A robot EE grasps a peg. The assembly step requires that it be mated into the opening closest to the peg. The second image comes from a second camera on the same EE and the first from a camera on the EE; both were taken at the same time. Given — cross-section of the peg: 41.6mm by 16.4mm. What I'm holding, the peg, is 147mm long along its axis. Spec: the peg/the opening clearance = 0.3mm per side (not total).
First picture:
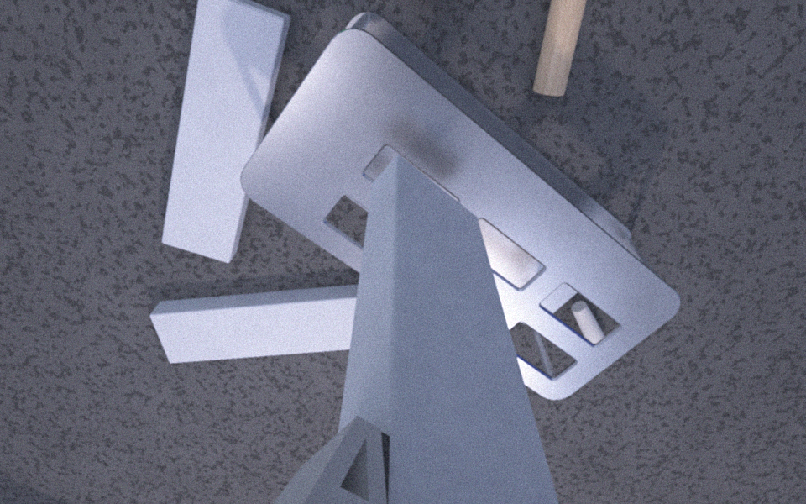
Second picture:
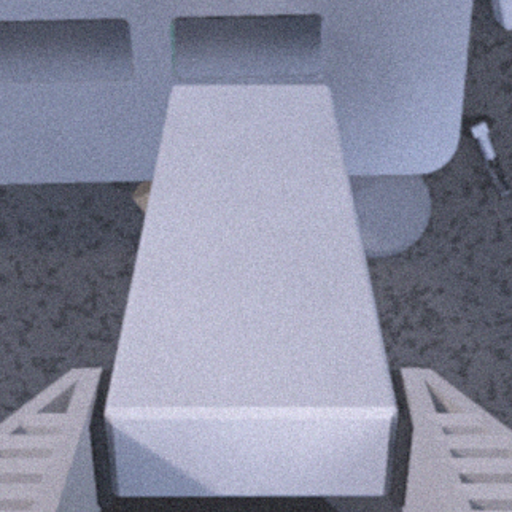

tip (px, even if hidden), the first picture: (425, 200)
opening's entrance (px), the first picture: (412, 188)
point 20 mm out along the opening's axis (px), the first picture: (411, 206)
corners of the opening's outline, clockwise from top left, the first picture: (386, 144), (459, 201), (435, 227), (362, 173)
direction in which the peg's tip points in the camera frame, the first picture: [0.00, -0.49, 0.87]
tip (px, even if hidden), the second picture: (251, 114)
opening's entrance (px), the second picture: (247, 49)
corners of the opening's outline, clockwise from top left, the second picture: (173, 20), (321, 17), (320, 77), (176, 80)
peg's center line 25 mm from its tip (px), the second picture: (251, 148)
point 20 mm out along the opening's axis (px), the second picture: (249, 69)
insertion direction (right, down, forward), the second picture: [-0.02, -0.53, 0.85]
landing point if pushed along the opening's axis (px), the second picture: (249, 80)
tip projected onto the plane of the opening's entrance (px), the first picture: (424, 173)
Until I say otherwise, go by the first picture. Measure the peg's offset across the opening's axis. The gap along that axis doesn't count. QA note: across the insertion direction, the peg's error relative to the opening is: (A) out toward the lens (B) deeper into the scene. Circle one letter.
A
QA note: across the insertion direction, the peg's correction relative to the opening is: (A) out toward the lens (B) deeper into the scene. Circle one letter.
B
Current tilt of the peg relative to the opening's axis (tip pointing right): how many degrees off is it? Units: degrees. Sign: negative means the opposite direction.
-1
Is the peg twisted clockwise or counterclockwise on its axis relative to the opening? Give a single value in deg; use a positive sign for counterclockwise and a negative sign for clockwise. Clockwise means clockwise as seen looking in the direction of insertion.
-1
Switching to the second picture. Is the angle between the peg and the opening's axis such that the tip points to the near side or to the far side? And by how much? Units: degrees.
near side, 1°
